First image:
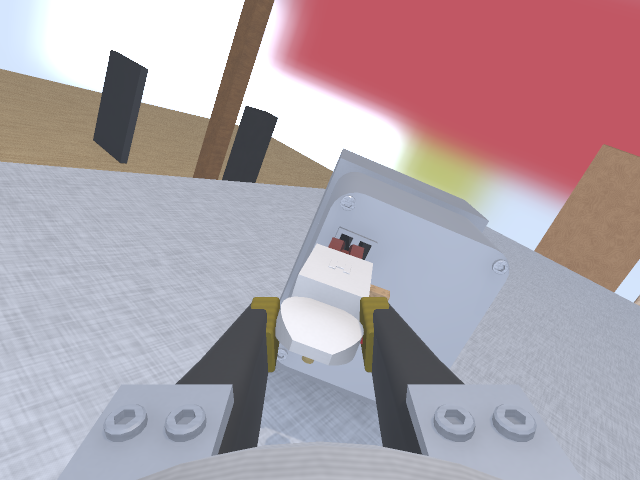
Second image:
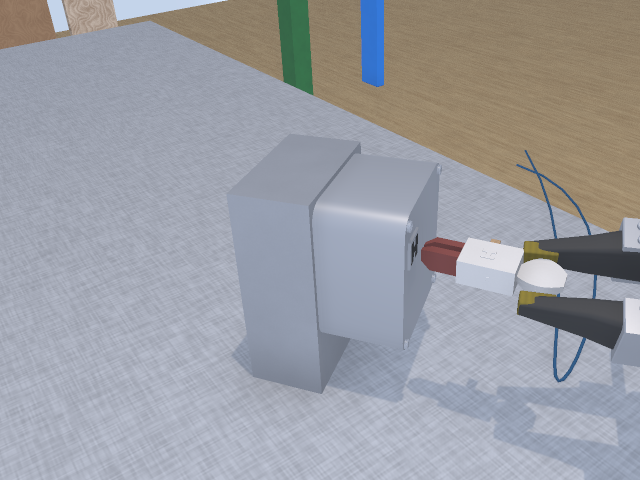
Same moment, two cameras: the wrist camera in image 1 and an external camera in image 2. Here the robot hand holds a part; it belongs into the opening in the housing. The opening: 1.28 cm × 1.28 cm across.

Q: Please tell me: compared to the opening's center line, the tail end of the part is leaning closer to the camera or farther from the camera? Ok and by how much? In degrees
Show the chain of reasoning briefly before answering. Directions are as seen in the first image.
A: If it were straight, the part would be seen about 21° from end-on
It's seen about 20° from end-on
Its tail end leans 21 - 20 = 1° closer to the camera, so its tip points farther from the camera
Final answer: Closer, 1 degree
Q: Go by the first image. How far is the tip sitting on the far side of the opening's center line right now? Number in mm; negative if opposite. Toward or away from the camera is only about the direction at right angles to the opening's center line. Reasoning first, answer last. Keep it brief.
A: The first image: tip at (344, 252), opening at (350, 253)
The second image: tip at (423, 251), opening at (414, 248)
Let g be the gap along the axis, d the offset away from the first image's camera, and s the offset to the right in the first image
s ≈ -2.1 mm
In the first image it looks -0.2 mm out along the axis: 0.36 g + 0.93 d + 0.02 s = -0.2
In the second image it looks 4.5 mm out along the axis: 0.98 g + 0.16 d + 0.11 s = 4.5
Solving: g = 5.2 mm, d = -2.2 mm
Final answer: -2.2
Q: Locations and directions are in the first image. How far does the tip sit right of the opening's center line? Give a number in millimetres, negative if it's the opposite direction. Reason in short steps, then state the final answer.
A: Tip at (344, 252), opening at (350, 253)
Gap along the axis ≈ 5.2 mm
Pushed straight in, it lands at (345, 247)
Its miss has a component of 5.4 px left
Scale that way ≈ 2.53 px/mm
Offset = 5.4 / 2.53 = 2.1 mm
Final answer: -2.1
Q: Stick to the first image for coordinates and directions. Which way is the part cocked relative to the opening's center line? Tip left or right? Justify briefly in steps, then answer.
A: Tip at (344, 252)
50 mm back along its center line: (324, 313)
If it were straight, that would be at (341, 320)
The difference has a component of 17.4 px left
At about 3.8 px/mm, that's 17.4 / 3.8 = 4.6 mm
Its tail end leans asin(4.6 / 50) = 5° that way, so its tip points right
Final answer: Right
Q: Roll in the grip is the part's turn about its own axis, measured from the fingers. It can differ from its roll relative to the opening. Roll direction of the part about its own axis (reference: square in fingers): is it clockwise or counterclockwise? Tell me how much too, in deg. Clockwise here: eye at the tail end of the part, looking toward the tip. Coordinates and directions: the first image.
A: Clockwise, 17 degrees
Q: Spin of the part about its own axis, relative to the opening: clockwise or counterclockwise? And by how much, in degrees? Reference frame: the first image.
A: Counterclockwise, 5 degrees
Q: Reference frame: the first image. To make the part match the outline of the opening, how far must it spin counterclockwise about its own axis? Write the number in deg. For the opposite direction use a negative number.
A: -5
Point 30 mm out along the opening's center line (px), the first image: (349, 286)
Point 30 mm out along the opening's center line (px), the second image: (473, 258)
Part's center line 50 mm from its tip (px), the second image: (524, 273)
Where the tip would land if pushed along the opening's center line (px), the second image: (413, 249)
